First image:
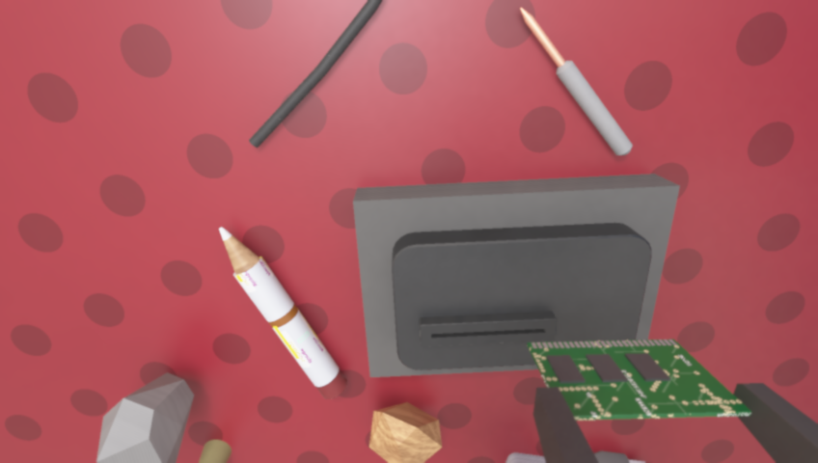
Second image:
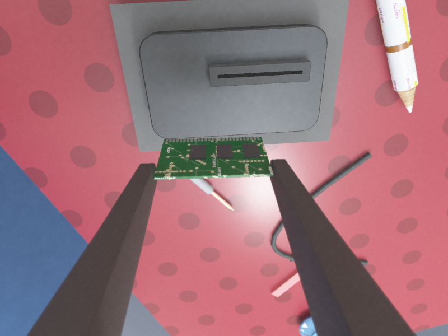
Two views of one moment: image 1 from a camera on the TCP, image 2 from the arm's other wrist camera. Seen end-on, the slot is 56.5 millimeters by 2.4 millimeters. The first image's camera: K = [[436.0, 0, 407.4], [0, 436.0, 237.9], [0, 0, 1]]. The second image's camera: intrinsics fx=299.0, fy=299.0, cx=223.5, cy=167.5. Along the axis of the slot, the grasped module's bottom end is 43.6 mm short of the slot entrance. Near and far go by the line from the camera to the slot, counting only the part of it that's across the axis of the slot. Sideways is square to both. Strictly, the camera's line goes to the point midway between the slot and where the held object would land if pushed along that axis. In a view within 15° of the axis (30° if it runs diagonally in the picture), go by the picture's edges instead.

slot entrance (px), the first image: x=488, y=333
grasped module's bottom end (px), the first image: x=600, y=342
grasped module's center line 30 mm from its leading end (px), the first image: x=642, y=396
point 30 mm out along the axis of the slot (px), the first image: x=501, y=374
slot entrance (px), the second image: x=260, y=74
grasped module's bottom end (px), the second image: x=213, y=139
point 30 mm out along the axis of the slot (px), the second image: x=268, y=86
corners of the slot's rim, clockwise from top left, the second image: x=217, y=74, x=302, y=70, x=302, y=73, x=217, y=78
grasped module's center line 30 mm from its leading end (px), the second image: x=213, y=167
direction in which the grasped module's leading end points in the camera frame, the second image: [-0.04, -0.54, 0.84]
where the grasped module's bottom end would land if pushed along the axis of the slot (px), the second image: x=212, y=113
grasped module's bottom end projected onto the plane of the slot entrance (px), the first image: x=561, y=285
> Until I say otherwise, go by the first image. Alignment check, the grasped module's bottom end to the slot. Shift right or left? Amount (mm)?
left, 41 mm
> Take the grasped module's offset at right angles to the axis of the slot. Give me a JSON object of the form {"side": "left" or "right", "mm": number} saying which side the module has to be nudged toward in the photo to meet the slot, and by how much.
{"side": "left", "mm": 41}
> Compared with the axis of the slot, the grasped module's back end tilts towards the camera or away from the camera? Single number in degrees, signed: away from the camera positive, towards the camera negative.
-3
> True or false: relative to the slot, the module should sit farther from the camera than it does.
True
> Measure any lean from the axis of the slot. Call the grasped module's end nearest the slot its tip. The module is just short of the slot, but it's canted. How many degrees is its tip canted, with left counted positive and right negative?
+2°
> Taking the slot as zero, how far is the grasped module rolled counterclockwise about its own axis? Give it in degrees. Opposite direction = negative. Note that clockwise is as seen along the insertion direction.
-2
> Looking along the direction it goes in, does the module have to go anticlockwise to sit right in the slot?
Yes
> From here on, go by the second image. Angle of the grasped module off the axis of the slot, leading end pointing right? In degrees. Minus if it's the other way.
1
